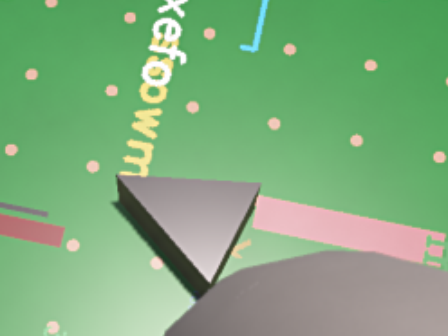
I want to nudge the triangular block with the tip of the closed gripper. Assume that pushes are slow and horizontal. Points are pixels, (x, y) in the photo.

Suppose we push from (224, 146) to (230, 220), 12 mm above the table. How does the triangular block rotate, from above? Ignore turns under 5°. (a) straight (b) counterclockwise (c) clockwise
c
